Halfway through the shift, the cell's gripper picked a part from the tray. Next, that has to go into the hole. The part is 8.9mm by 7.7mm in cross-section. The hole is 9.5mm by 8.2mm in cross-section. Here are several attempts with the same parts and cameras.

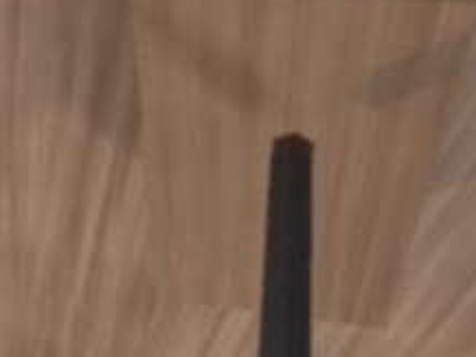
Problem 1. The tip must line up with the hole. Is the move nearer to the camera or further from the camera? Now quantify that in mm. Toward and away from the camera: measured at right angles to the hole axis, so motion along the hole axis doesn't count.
further, 5.5 mm
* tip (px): [291, 162]

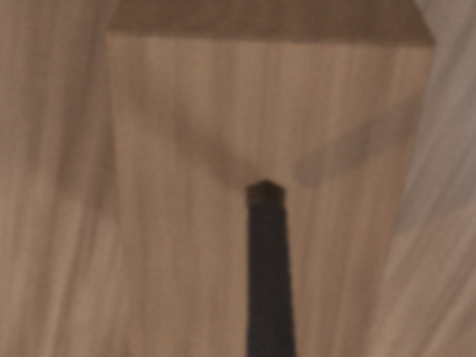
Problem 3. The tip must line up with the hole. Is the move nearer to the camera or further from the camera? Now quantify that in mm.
0.0 mm
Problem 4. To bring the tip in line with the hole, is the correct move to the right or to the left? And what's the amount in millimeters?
0.0 mm
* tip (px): [266, 215]

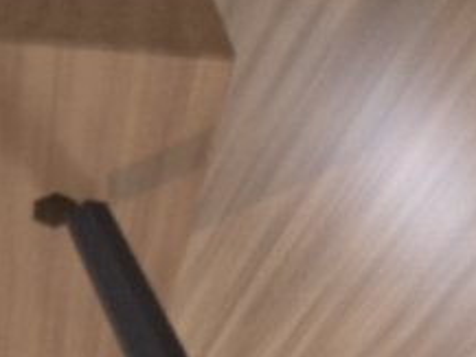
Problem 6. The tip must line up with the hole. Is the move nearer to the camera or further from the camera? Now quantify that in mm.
further, 1.7 mm
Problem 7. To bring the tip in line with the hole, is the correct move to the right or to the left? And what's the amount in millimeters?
left, 5.8 mm
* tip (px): [86, 215]

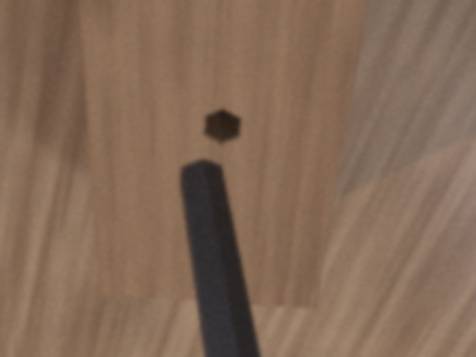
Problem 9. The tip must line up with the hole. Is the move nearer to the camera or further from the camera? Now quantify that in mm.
further, 6.0 mm
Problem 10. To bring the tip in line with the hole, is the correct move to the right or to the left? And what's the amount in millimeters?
right, 3.7 mm
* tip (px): [200, 173]

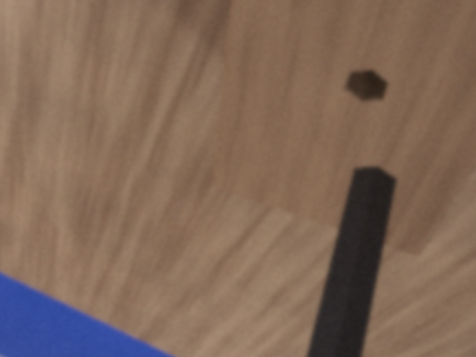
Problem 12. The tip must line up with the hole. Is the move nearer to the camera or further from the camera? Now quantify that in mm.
further, 0.8 mm
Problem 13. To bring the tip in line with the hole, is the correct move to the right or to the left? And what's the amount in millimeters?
left, 5.5 mm
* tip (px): [373, 180]

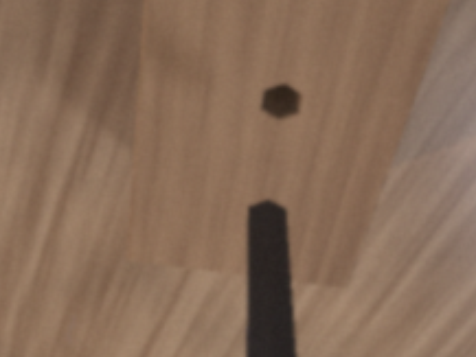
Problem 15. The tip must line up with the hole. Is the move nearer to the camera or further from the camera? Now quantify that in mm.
nearer, 13.3 mm
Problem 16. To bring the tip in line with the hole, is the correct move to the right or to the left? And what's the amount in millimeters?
right, 4.0 mm
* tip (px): [266, 215]

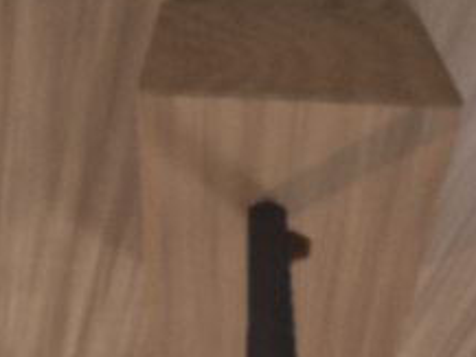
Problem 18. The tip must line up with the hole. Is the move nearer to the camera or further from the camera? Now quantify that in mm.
further, 10.2 mm
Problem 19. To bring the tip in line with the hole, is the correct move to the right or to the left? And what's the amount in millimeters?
right, 4.6 mm
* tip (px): [266, 215]

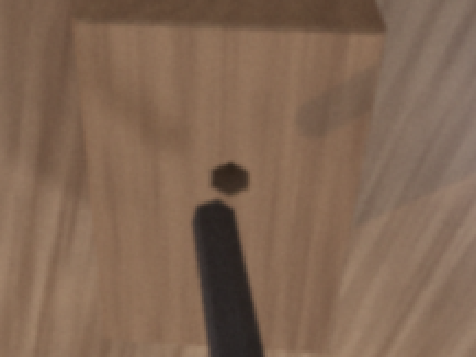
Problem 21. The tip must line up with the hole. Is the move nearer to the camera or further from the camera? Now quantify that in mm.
further, 0.4 mm
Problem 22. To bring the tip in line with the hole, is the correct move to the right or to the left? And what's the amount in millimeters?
right, 3.1 mm
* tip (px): [213, 215]
